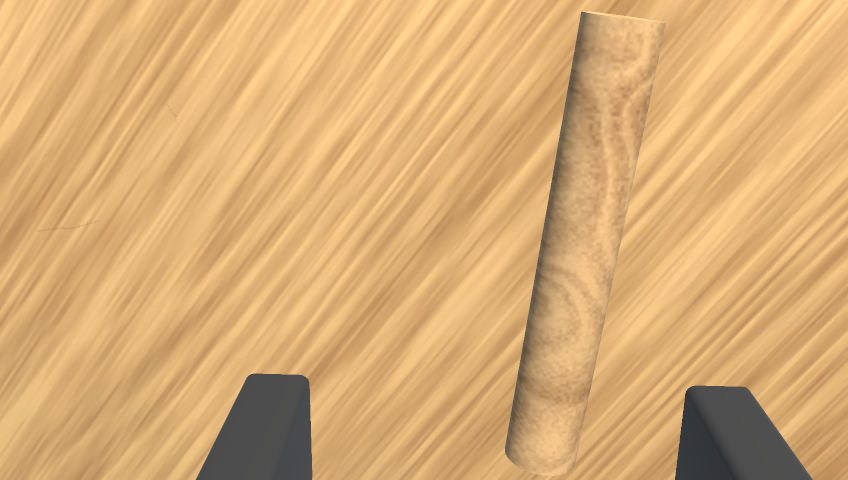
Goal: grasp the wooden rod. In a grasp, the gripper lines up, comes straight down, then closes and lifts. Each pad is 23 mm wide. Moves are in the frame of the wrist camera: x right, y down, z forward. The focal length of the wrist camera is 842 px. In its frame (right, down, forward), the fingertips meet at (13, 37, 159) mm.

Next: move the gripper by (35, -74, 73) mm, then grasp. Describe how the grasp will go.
It's held firmly, and lifts cleanly.

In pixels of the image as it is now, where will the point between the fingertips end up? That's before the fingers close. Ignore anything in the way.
(598, 104)

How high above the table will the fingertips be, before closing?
9 mm

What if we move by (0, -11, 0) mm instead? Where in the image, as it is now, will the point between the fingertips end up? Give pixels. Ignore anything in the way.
(494, 377)

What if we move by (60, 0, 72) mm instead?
(690, 373)

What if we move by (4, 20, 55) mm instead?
(490, 464)
